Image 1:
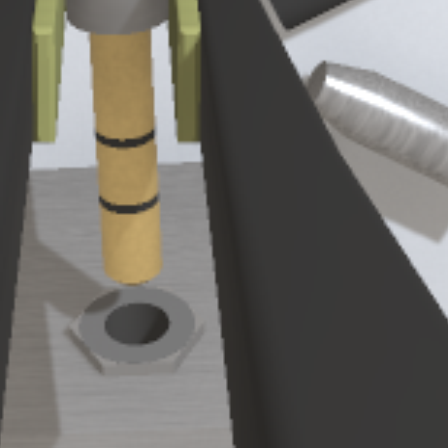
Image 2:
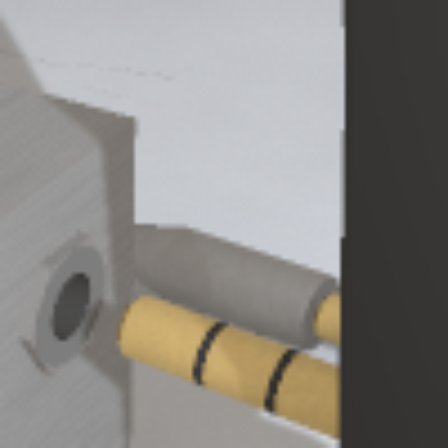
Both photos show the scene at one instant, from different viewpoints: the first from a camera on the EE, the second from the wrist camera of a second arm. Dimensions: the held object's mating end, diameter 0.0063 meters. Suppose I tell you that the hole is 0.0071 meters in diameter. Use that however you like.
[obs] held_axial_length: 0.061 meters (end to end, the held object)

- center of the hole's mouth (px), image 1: (137, 323)
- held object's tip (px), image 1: (133, 273)
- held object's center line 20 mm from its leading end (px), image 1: (123, 102)
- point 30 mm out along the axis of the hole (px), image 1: (122, 74)
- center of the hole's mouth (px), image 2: (71, 306)
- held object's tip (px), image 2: (128, 322)
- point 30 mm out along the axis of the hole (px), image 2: (350, 403)
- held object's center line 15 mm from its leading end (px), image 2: (266, 375)
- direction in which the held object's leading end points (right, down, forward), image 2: [-0.81, -0.33, 0.49]
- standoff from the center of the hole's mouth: 6.6 mm
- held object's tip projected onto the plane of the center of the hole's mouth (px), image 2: (71, 302)
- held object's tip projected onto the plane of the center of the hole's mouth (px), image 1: (136, 326)

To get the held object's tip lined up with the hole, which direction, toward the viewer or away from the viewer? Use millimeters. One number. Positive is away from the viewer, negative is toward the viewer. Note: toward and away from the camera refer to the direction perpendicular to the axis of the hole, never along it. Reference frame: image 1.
0.4

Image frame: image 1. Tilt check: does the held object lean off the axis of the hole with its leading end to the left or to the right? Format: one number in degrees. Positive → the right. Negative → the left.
0

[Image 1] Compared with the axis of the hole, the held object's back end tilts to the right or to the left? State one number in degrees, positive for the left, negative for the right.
0

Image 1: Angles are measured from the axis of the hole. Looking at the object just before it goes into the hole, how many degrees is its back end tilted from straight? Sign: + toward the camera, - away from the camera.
-2°
